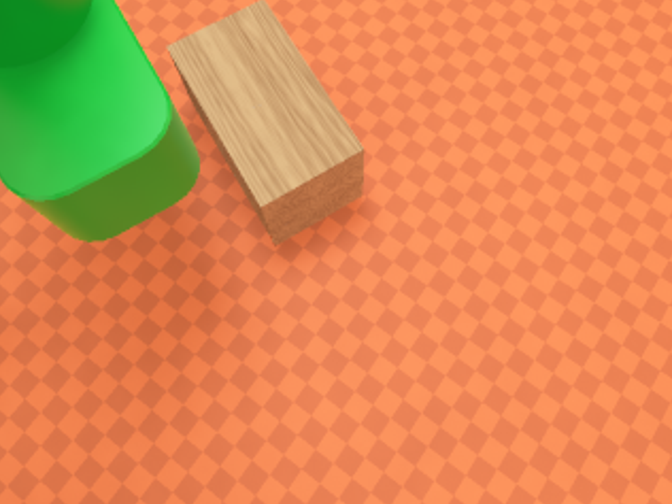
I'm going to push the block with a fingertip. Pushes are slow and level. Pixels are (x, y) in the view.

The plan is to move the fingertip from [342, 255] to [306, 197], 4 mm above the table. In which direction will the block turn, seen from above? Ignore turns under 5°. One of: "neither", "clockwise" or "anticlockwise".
neither
